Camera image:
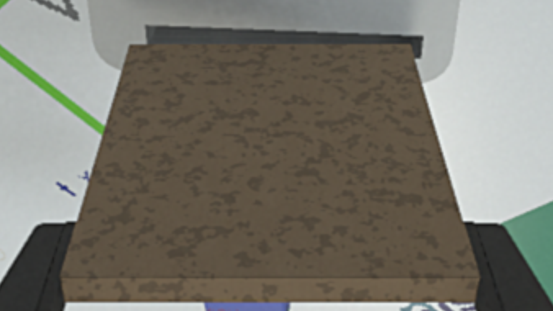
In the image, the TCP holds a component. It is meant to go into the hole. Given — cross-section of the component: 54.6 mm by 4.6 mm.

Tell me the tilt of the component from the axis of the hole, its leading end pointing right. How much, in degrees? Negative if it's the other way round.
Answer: -5
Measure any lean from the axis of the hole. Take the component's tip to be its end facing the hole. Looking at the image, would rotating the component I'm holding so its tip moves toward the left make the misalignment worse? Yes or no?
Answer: Yes
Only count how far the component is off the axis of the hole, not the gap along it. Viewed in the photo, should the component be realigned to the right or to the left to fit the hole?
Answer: Right
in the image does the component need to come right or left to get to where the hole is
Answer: right
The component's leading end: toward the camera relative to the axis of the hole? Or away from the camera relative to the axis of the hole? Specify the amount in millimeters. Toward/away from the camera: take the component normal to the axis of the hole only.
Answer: 1 mm away
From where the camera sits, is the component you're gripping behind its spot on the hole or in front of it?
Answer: Behind
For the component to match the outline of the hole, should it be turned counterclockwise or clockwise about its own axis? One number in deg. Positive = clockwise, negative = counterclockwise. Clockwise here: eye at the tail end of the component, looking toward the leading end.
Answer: 0
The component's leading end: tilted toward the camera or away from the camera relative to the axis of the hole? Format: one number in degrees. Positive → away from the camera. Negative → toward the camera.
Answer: 1
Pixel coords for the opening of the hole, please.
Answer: (282, 41)
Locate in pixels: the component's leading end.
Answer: (269, 54)
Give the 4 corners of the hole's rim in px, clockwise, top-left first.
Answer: (144, 24), (423, 35), (421, 59), (146, 48)
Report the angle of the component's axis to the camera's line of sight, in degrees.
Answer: 26
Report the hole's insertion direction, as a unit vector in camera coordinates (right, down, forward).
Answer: [0.09, -0.58, 0.81]
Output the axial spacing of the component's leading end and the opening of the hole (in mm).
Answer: 4
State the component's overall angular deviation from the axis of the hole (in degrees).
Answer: 5
